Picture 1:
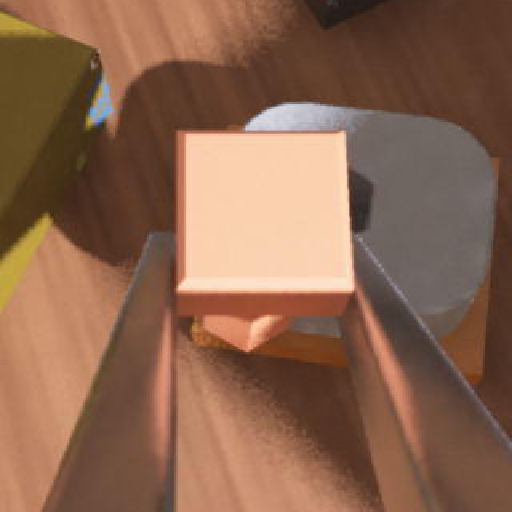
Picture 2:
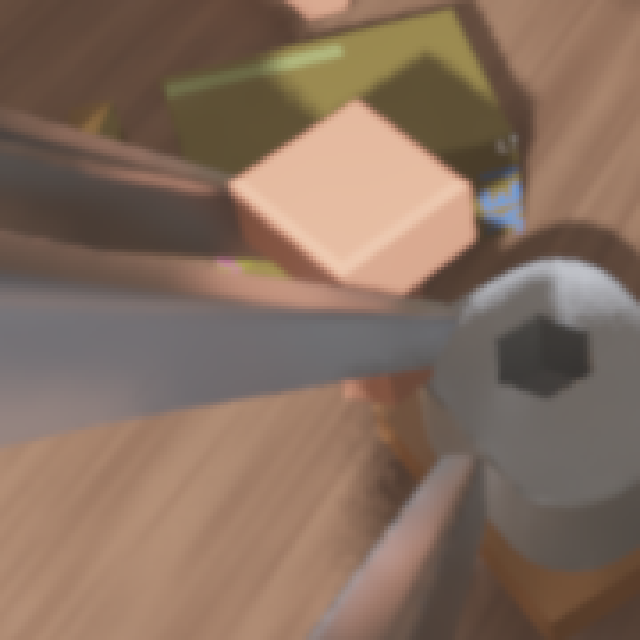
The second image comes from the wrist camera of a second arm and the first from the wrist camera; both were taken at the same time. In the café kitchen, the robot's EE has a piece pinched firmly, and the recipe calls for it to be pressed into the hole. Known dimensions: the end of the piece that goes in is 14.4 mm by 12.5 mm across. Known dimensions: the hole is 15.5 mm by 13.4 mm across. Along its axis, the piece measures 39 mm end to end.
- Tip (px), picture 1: (245, 305)
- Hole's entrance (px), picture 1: (327, 199)
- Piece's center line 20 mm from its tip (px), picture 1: (253, 259)
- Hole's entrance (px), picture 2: (543, 355)
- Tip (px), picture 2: (384, 366)
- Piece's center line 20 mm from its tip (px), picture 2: (367, 276)
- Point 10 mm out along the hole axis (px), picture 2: (539, 308)
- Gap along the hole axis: 2.4 mm
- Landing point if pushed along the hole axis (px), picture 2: (386, 376)
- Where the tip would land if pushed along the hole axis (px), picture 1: (245, 310)
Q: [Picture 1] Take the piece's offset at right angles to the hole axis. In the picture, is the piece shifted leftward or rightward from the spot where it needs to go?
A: It's shifted leftward.
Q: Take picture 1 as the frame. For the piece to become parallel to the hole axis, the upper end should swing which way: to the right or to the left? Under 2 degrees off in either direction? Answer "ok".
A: Left
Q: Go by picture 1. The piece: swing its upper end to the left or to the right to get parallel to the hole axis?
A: Left
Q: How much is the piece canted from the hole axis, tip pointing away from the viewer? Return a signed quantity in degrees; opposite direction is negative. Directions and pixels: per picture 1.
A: 1
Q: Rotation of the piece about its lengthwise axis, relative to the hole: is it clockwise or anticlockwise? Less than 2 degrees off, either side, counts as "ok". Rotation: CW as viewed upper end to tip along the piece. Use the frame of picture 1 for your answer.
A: Anticlockwise
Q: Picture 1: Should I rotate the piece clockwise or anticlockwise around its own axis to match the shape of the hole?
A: Clockwise
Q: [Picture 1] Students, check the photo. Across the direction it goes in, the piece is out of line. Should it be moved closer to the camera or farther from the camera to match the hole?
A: Farther
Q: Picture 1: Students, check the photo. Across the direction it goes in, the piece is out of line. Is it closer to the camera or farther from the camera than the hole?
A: Closer
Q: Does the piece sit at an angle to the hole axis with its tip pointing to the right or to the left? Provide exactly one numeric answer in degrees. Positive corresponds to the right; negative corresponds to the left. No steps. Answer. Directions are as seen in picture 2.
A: -1
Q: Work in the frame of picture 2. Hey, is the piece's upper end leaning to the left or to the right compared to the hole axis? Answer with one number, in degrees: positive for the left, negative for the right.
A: -1
